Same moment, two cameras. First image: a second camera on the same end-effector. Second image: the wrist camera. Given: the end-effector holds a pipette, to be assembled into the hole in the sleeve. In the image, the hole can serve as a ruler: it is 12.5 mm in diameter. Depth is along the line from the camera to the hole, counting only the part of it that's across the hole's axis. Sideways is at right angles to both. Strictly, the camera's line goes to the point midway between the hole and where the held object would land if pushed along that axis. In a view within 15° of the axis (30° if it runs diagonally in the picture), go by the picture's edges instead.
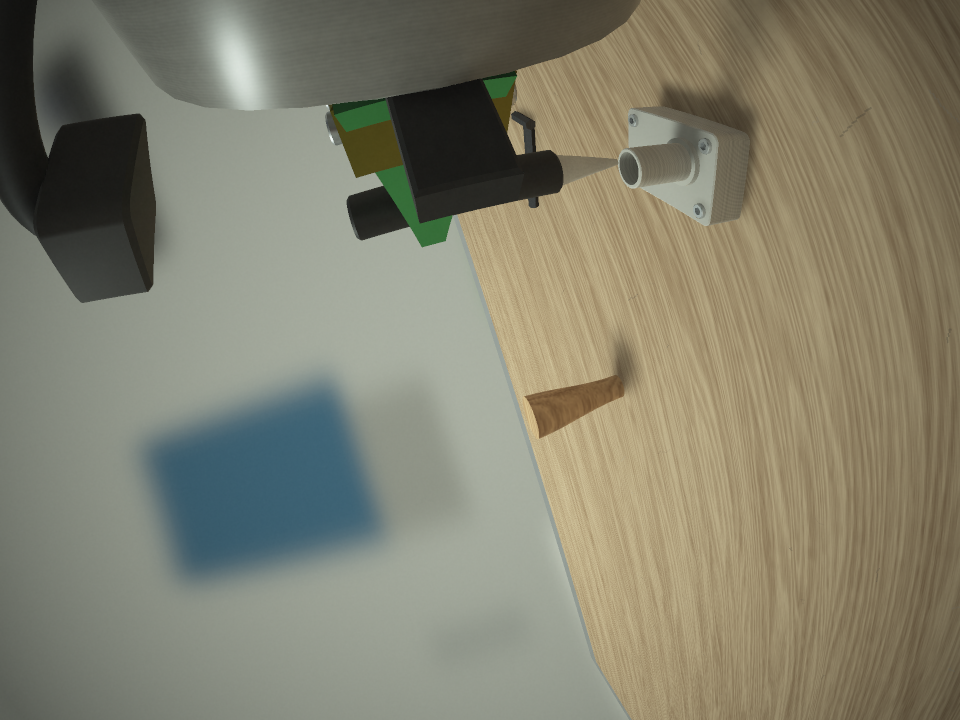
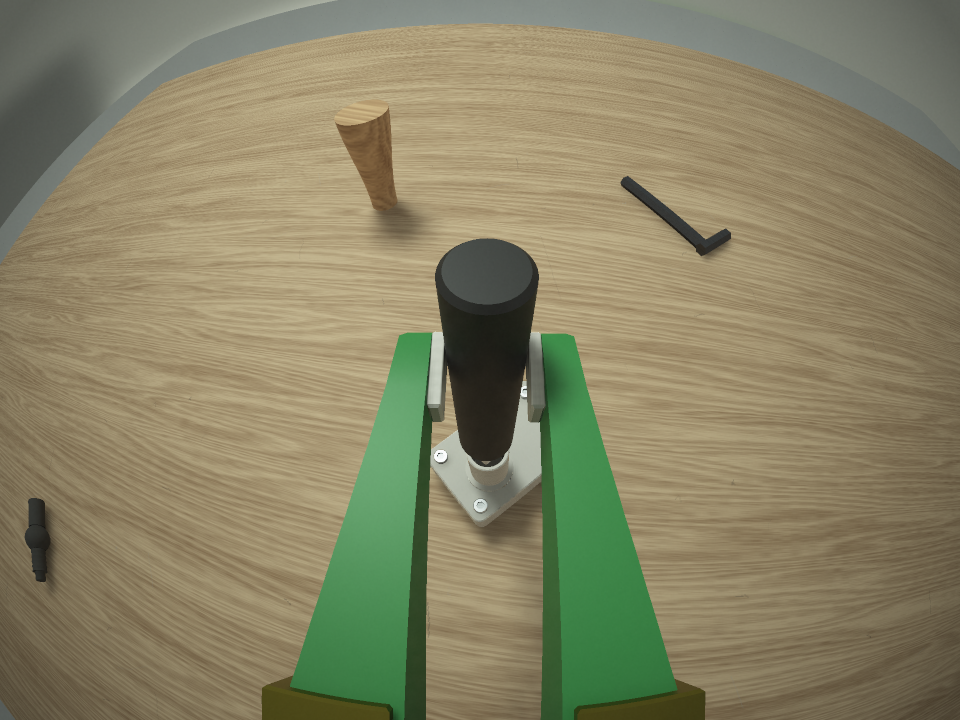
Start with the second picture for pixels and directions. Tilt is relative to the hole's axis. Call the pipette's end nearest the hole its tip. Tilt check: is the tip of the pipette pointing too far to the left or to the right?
left

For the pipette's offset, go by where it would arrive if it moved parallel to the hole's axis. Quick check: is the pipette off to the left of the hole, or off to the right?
It's off to the left.

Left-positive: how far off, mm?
1.0 mm

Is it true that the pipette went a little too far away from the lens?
No
